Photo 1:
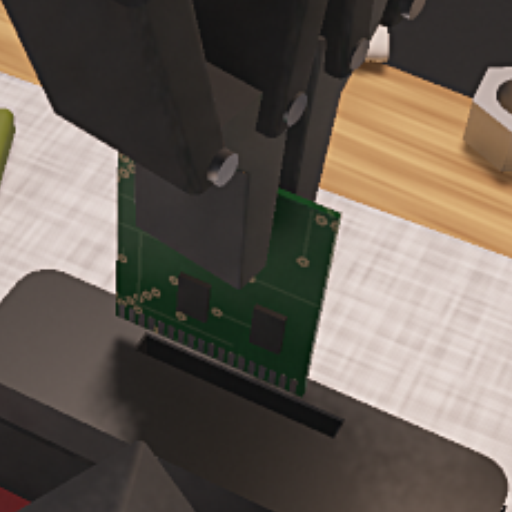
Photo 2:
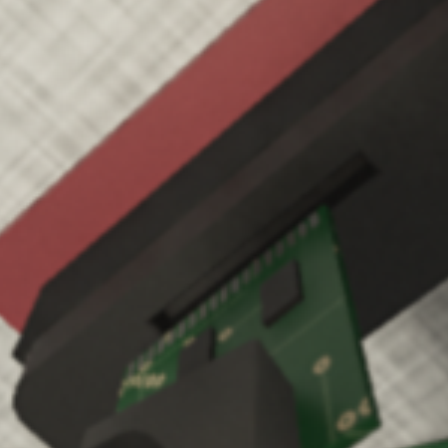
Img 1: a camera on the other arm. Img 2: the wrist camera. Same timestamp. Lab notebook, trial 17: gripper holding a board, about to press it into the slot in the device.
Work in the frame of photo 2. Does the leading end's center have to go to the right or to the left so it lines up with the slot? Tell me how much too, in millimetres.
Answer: 5 mm right
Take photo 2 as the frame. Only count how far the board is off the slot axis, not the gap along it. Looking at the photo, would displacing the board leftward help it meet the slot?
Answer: No
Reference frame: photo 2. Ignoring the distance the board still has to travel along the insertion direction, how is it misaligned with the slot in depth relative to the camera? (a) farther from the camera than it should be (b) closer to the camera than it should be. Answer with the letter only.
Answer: a
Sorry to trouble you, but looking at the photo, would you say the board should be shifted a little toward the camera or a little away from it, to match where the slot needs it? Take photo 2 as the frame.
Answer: toward
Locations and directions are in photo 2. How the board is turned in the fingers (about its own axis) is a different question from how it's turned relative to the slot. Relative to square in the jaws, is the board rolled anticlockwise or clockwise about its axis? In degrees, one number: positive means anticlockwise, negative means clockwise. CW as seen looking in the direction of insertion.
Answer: 10.5
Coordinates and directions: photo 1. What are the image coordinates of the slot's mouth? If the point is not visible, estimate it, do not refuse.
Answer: [237, 383]
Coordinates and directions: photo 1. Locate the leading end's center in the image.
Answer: [208, 353]
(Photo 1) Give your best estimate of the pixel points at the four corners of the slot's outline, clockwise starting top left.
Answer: [146, 334], [342, 420], [333, 436], [136, 348]
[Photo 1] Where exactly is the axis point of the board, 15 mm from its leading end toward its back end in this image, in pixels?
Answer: [214, 298]
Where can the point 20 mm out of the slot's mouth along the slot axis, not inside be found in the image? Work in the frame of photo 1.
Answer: [244, 311]
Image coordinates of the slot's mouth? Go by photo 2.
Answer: [259, 251]
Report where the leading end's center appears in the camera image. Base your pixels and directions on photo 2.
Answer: [225, 292]
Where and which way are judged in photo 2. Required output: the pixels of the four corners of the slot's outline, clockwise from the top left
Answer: [148, 322], [360, 153], [378, 173], [167, 339]
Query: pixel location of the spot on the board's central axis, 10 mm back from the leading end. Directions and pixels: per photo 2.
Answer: [223, 331]
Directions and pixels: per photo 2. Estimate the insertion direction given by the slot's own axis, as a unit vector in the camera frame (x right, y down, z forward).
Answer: [0.05, -0.36, 0.93]
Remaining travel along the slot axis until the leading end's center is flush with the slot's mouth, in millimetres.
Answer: 5 mm
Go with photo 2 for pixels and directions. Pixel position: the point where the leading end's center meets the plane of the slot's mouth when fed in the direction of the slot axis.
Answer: [226, 275]
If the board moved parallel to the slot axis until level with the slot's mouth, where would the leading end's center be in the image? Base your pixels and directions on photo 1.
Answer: [207, 369]
